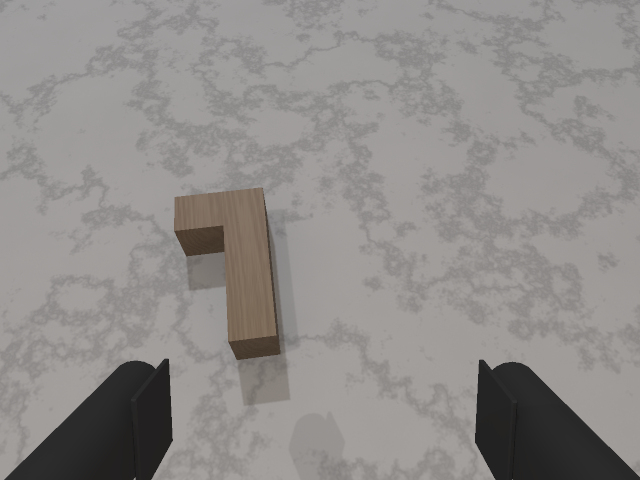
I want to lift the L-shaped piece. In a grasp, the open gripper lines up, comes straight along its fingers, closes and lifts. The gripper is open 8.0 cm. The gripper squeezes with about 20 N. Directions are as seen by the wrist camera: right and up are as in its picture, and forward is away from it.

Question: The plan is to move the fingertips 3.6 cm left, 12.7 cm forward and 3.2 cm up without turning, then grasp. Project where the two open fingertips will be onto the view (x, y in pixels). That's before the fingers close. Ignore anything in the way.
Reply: (175, 259) and (329, 260)

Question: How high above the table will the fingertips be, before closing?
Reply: 2.1 cm

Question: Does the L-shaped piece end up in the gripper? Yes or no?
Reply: Yes
